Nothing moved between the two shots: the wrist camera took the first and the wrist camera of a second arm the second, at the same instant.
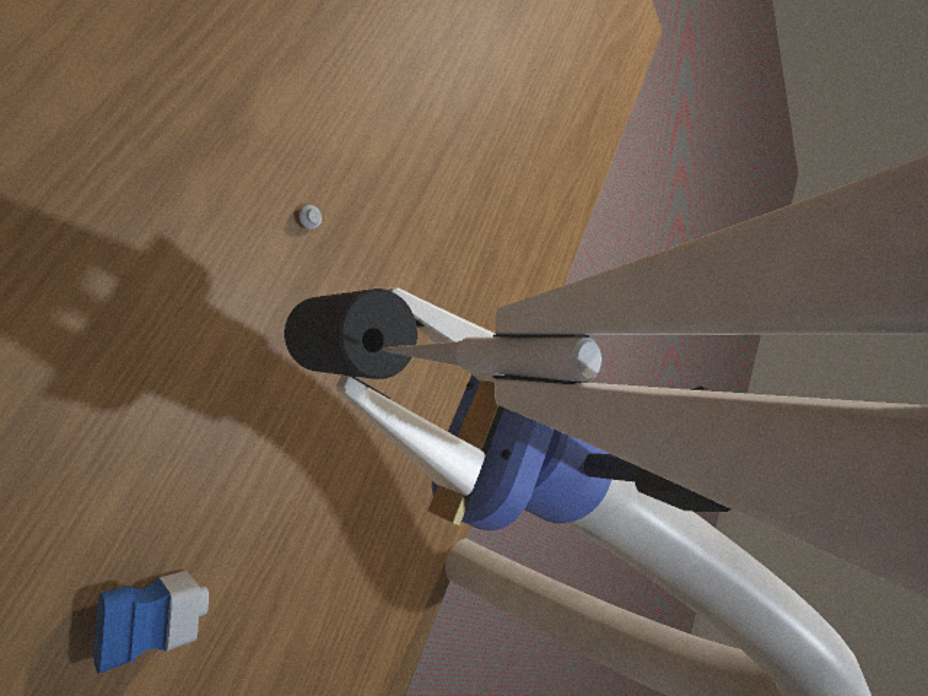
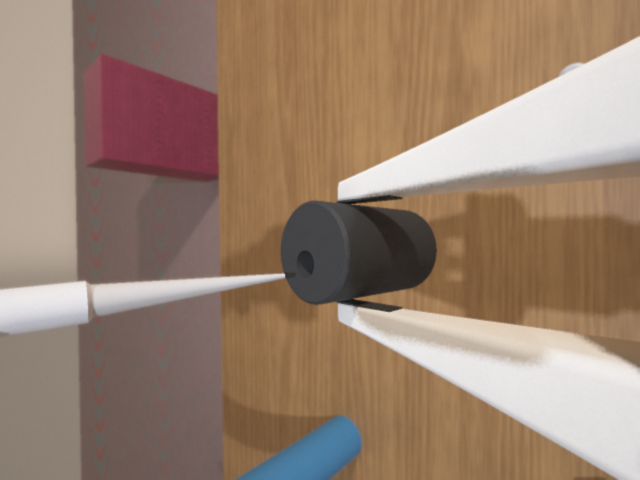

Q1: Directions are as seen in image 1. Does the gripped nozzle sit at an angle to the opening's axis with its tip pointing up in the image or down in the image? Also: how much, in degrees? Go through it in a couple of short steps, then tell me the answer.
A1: Tip at (384, 349)
50 mm back along its center line: (458, 353)
If it were straight, that would be at (470, 352)
The difference has a component of 0.6 px down in the image
At about 3.23 px/mm, that's 0.6 / 3.23 = 0.2 mm
Its back end leans asin(0.2 / 50) = 0° that way
Answer: 0°

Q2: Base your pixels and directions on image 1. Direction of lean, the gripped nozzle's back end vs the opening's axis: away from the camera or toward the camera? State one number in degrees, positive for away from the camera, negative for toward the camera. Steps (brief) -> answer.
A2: If it were straight, the gripped nozzle would be seen about 32° from end-on
It's seen about 27° from end-on
Its back end leans 32 - 27 = 5° toward the camera, so its tip points away from the camera
Answer: -5

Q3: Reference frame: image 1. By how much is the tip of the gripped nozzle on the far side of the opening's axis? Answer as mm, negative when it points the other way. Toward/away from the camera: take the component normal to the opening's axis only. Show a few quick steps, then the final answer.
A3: Image 1: tip at (384, 349), opening at (373, 340)
Image 2: tip at (283, 275), opening at (305, 264)
Let g be the gap along the axis, d the offset away from image 1's camera, and s the offset downward in image 1
s ≈ 3.5 mm
In image 1 it looks 4.3 mm out along the axis: 0.51 g + 0.86 d - 0.01 s = 4.3
In image 2 it looks 7.5 mm out along the axis: 0.77 g - 0.59 d - 0.24 s = 7.5
Solving: g = 10.1 mm, d = -1.0 mm
Answer: -1.0
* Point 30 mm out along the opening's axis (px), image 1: (416, 341)
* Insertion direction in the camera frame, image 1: [-0.66, -0.02, 0.75]
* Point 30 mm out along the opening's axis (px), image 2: (229, 268)
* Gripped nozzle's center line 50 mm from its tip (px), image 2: (113, 298)
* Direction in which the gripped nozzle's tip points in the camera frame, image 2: [0.79, -0.05, 0.61]
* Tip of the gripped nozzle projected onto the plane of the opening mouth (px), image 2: (306, 273)
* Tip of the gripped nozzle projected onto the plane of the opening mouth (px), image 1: (370, 348)
